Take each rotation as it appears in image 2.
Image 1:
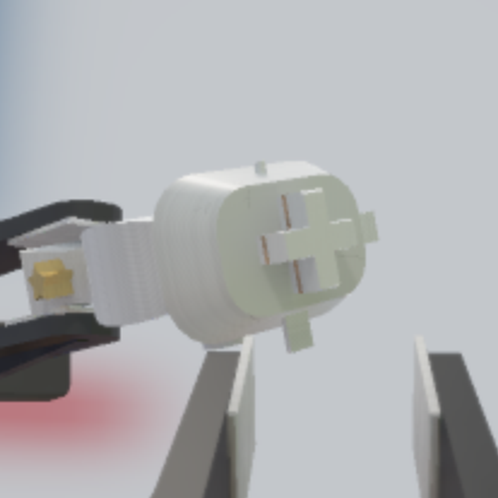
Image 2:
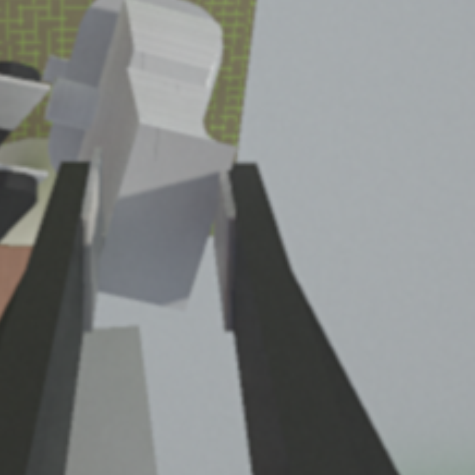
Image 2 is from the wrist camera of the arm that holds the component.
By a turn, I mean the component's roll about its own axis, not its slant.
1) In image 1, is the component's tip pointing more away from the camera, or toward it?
toward
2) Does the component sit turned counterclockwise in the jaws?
no
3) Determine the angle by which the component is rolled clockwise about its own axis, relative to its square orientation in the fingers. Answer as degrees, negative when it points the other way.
16.2
